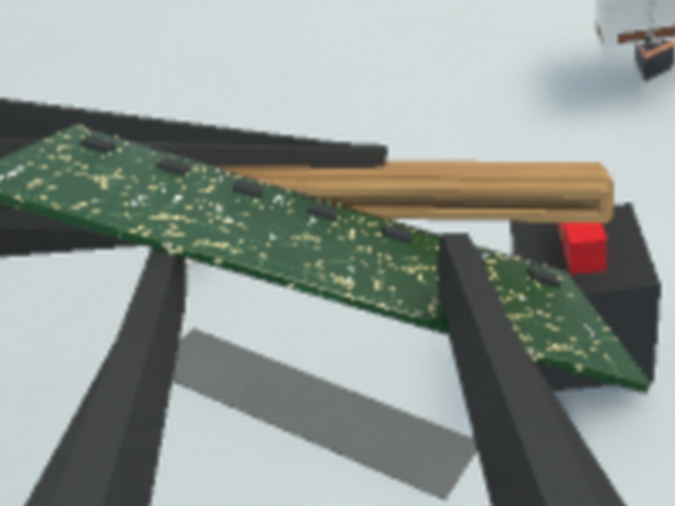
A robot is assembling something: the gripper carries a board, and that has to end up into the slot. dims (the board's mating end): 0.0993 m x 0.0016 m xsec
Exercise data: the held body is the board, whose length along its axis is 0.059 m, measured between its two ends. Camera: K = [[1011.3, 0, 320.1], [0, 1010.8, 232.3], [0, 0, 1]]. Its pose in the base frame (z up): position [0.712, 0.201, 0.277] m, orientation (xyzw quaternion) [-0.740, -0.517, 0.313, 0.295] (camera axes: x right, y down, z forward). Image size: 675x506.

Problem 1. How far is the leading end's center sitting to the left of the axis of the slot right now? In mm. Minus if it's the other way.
2.7
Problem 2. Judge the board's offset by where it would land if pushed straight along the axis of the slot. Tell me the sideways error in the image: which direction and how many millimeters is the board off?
Left, 2.7 mm
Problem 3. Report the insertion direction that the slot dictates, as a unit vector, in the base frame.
[-0.82, 0.33, -0.46]
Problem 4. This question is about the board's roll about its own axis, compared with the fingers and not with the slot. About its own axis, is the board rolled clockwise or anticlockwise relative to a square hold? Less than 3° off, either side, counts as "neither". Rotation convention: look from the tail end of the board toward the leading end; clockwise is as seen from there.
clockwise
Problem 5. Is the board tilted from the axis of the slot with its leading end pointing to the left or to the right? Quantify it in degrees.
left, 8°
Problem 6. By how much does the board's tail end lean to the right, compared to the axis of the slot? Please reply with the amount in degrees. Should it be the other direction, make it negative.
8
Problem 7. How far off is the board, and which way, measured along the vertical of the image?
1.2 mm toward the top
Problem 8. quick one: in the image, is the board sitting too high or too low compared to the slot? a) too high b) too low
a
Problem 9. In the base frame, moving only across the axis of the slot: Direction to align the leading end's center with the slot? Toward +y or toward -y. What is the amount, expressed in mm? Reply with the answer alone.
+y, 2.2 mm
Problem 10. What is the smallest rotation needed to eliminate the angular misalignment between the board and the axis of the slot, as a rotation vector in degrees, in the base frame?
[3, -2, -7]
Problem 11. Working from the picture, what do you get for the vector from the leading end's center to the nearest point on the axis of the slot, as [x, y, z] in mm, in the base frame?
[1.6, 2.2, -1.3]
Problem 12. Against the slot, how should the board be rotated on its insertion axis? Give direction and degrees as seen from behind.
Anticlockwise 18°
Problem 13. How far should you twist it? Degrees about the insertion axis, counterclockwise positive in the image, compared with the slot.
+18
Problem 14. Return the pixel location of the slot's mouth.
(340, 202)
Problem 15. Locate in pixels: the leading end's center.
(321, 202)
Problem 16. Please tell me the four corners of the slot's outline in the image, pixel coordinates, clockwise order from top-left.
(113, 195), (584, 201), (584, 211), (114, 204)
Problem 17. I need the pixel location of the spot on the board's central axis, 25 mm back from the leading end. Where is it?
(316, 231)
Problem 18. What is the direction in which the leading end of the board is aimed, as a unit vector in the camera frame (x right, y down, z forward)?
[0.04, -0.23, 0.97]
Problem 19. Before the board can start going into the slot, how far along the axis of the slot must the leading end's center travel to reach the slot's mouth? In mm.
Can't tell exactly from nearly end-on: probably 0 to 11 mm. A side view would settle it.
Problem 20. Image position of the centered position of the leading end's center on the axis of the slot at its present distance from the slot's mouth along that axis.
(335, 209)
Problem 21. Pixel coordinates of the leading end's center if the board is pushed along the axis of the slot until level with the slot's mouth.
(326, 196)
